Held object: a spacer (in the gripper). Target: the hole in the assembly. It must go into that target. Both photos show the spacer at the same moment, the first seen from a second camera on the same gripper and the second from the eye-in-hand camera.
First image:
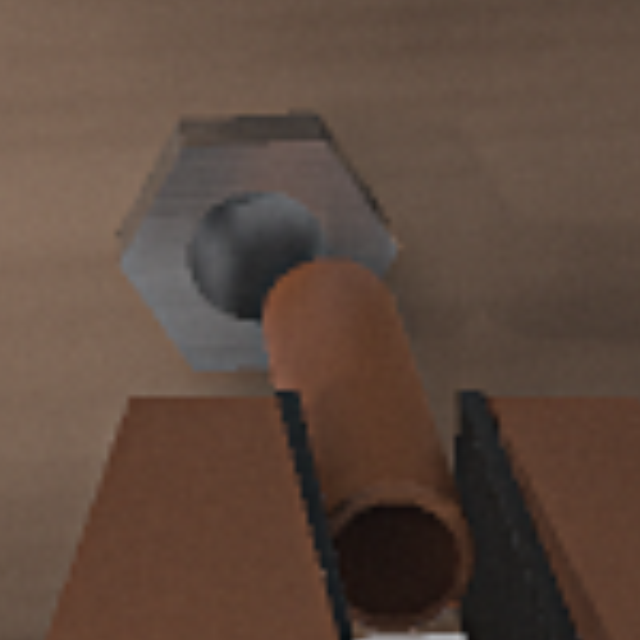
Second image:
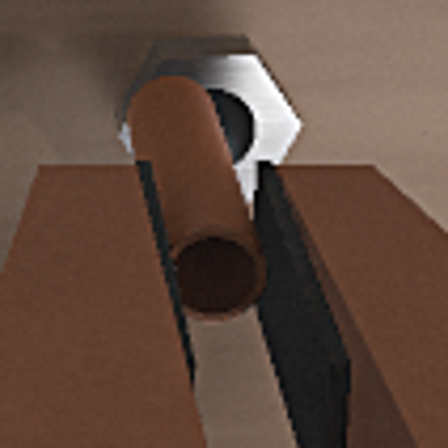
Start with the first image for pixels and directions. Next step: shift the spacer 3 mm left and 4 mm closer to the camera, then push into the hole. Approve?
Yes. It's already straight, so go ahead.
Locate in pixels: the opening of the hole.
(258, 257)
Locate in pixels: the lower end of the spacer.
(329, 320)
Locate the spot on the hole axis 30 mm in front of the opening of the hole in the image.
(325, 573)
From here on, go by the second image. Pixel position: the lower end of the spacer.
(171, 116)
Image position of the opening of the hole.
(210, 130)
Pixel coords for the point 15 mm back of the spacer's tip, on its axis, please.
(197, 214)
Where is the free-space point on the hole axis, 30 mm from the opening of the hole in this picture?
(282, 356)
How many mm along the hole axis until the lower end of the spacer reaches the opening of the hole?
2 mm
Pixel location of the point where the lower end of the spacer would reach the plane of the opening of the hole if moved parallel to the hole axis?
(167, 102)
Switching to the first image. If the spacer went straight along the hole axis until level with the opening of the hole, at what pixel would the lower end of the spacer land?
(324, 299)
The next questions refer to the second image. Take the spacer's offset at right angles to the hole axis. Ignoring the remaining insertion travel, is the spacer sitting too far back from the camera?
No.
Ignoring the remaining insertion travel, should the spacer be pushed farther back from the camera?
Yes.
